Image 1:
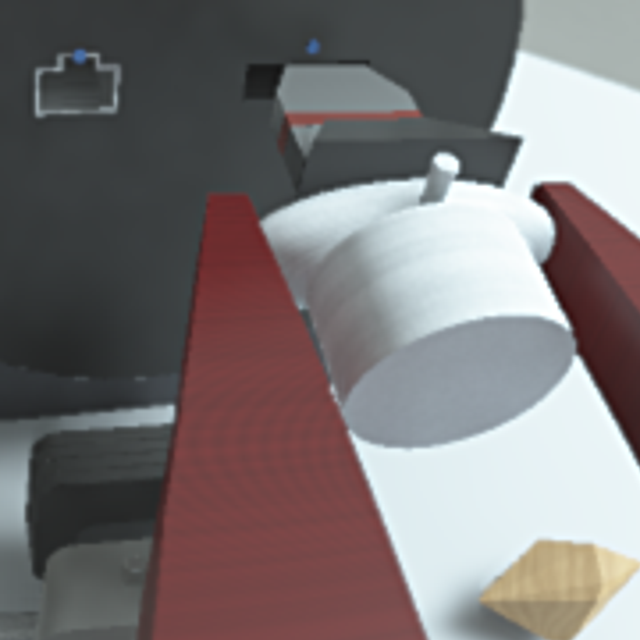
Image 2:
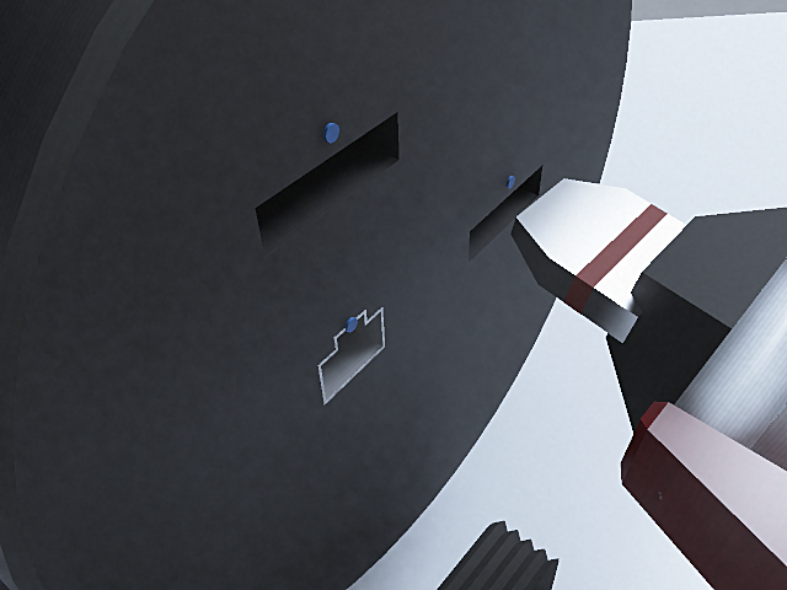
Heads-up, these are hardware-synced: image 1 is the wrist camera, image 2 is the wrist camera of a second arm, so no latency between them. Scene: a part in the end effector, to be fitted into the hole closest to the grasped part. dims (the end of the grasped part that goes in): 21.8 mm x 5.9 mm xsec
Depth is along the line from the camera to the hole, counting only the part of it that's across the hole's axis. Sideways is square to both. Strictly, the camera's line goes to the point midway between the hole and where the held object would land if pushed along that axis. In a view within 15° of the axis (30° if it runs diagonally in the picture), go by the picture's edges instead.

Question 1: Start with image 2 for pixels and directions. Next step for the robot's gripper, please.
Swing the part's rear end 10.7° toward the top of the picture and 3.6° toward the viewer, pivoting on its leading end. Move the part 2.8 mm toward the bottom of the picture and 2.3 mm away from the viewer. Then push it straight in.
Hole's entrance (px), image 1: (307, 80)
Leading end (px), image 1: (323, 74)
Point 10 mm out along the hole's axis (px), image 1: (331, 108)
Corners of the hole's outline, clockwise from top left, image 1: (247, 64), (369, 60), (363, 94), (242, 100)
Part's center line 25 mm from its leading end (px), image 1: (374, 181)
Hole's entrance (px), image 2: (506, 212)
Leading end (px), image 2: (537, 205)
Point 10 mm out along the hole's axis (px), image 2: (561, 234)
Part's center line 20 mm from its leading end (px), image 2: (648, 277)
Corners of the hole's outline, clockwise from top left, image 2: (469, 231), (542, 164), (538, 195), (468, 263)
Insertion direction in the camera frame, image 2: [-0.79, -0.40, 0.47]
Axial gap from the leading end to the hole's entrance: 5.3 mm
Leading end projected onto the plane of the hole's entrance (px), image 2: (508, 194)
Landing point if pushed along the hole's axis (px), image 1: (310, 59)
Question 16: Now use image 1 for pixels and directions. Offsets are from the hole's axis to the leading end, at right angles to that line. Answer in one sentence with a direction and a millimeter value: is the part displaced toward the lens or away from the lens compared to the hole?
It is displaced 2.6 mm toward the lens.
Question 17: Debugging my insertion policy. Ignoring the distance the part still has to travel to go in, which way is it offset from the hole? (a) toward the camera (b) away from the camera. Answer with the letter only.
a
